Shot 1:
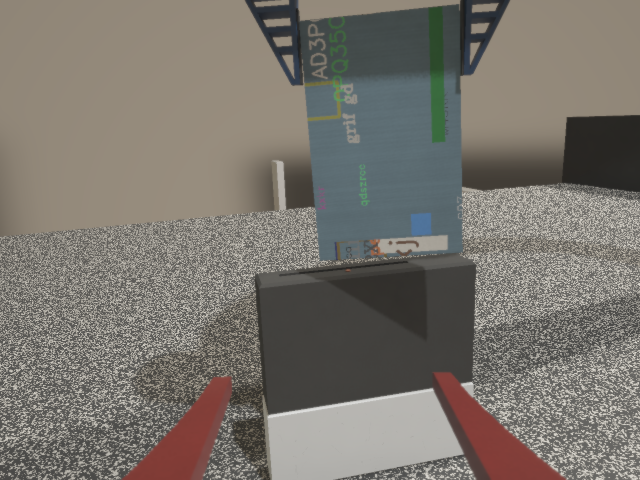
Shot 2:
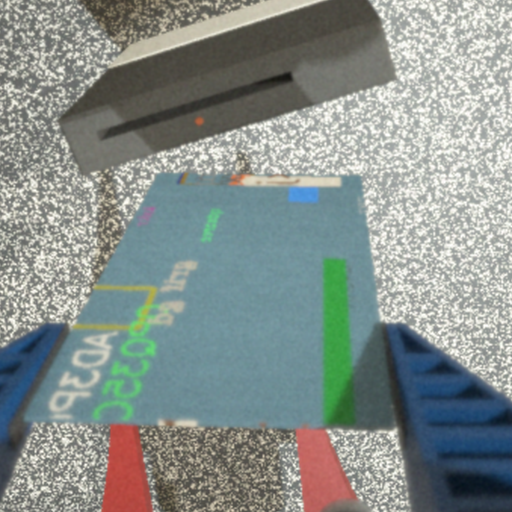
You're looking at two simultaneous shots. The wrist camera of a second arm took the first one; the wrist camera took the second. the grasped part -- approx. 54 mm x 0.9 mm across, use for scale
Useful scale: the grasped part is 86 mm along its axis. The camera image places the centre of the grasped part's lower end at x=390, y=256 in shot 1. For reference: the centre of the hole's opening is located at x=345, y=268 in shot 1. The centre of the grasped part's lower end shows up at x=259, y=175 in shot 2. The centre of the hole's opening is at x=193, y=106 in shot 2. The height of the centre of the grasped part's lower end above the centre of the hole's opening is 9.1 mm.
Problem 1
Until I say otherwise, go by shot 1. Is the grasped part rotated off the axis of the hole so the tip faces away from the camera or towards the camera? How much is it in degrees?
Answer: 1 degree away
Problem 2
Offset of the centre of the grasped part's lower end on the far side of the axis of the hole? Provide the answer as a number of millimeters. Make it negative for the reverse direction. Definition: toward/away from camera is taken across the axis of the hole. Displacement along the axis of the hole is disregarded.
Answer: -16.1
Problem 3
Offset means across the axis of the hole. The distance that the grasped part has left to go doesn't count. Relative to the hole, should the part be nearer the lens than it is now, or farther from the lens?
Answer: Farther
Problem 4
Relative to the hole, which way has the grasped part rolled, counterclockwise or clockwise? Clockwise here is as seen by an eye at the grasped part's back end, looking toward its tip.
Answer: Clockwise
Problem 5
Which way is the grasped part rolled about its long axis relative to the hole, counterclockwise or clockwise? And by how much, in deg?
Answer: 18 degrees clockwise
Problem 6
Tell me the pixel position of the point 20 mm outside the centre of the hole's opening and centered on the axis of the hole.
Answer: x=343, y=221
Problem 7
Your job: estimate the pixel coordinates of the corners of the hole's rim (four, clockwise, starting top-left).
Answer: x=278, y=274, x=406, y=260, x=409, y=262, x=279, y=276
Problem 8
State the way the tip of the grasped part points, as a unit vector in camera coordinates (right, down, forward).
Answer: [0.08, 0.96, 0.25]
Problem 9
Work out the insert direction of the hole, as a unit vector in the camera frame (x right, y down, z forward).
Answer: [0.04, 0.97, 0.24]
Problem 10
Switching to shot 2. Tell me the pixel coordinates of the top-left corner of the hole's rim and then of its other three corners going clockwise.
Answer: x=95, y=131, x=290, y=70, x=294, y=81, x=99, y=141
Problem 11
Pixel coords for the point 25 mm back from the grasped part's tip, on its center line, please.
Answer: x=249, y=220
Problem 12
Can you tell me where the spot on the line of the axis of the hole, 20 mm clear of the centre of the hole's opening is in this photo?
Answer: x=182, y=132
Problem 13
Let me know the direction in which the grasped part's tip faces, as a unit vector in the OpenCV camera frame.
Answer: [0.03, -0.32, 0.95]
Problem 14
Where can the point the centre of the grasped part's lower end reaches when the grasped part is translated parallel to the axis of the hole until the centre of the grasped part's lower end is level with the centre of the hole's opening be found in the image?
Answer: x=260, y=161
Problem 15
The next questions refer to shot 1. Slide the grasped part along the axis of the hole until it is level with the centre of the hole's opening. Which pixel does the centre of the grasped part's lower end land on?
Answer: x=390, y=279
